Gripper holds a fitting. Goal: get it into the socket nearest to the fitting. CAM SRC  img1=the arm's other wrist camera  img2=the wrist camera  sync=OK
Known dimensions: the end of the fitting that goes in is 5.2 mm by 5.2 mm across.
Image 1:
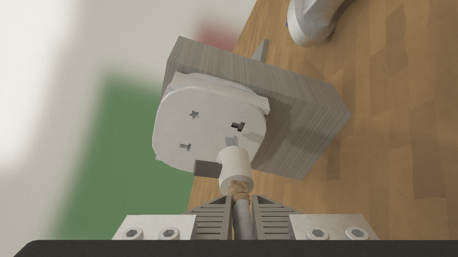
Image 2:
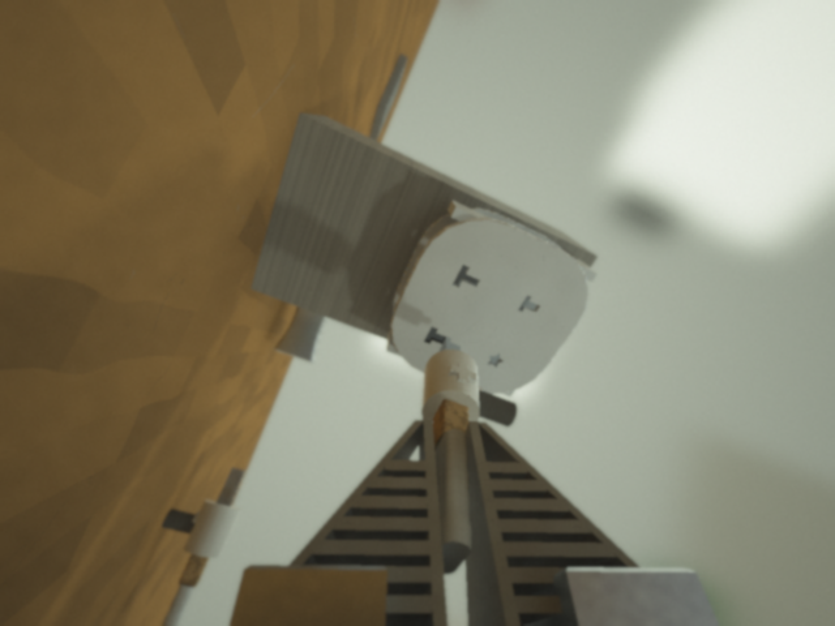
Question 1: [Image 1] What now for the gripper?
Swing the fitting's tail end 6° to the left, pivoting on its tip. Turn it 3° clockwise, as seen from its tail end. Shift the fitting 3.7 mm to the right and 1.9 mm toward the viewer. Then slide it straight in.
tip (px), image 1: (230, 139)
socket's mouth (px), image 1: (237, 126)
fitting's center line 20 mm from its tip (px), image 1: (234, 170)
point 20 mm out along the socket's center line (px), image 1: (238, 154)
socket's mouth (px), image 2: (436, 337)
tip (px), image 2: (450, 345)
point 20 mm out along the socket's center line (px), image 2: (440, 375)
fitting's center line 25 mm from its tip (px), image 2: (450, 403)
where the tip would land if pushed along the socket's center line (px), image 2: (448, 333)
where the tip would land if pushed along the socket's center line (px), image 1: (230, 129)
